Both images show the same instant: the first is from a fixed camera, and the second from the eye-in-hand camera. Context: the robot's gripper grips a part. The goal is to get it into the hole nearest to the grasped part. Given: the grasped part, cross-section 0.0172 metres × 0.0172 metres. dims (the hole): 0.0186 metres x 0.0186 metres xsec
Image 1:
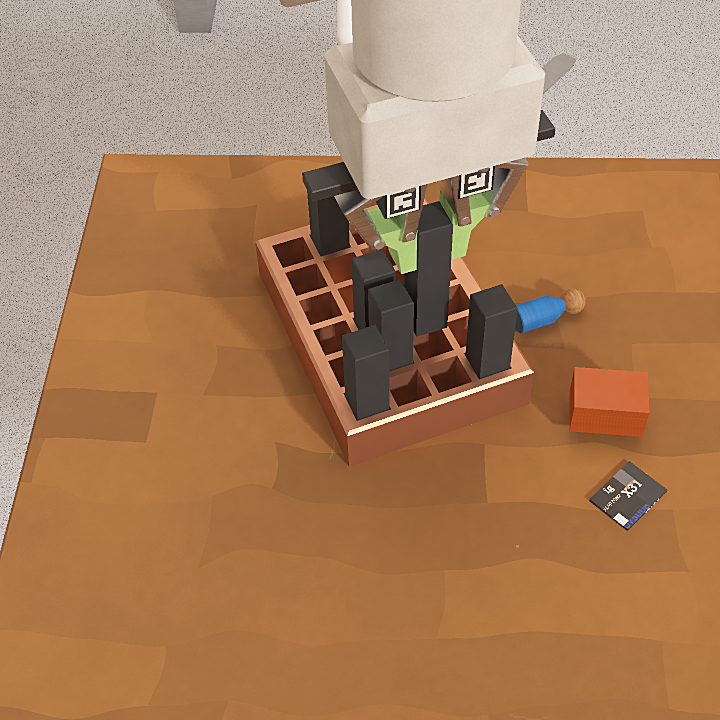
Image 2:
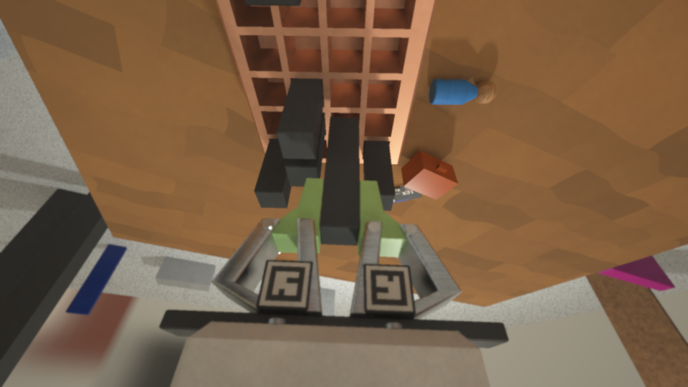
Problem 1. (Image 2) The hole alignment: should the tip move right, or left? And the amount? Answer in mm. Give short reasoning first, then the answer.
Tip at (344, 128), hole at (345, 124)
Gap along the axis ≈ 11.2 mm
Pushed straight in, it lands at (344, 117)
Its miss has a component of 0.9 px left
Scale that way ≈ 1.53 px/mm
Offset = 0.9 / 1.53 = 0.6 mm
So: 0.6 mm right
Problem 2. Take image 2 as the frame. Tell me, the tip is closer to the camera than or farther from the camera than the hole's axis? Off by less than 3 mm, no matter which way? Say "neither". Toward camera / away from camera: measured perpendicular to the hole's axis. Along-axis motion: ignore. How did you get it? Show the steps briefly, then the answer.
Image 2: tip at (344, 128), hole at (345, 124)
Image 1: tip at (425, 321), hole at (430, 342)
Let g be the gap along the axis, d the offset away from image 2's camera, and s the offset to the right in image 2
s ≈ -0.6 mm
In image 2 it looks 2.1 mm out along the axis: 0.61 g + 0.79 d = 2.1
In image 1 it looks 11.1 mm out along the axis: 0.63 g - 0.71 d + 0.32 s = 11.1
Solving: g = 11.2 mm, d = -6.0 mm
So: Closer
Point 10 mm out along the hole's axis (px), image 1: (430, 330)
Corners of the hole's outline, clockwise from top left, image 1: (407, 335), (439, 324), (454, 350), (421, 360)
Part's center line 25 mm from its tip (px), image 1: (426, 288)
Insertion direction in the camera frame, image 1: [0.02, 0.62, 0.79]
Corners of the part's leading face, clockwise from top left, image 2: (331, 116), (357, 118), (356, 138), (331, 137)
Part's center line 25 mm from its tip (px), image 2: (342, 156)
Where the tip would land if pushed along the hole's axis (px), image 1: (425, 334)
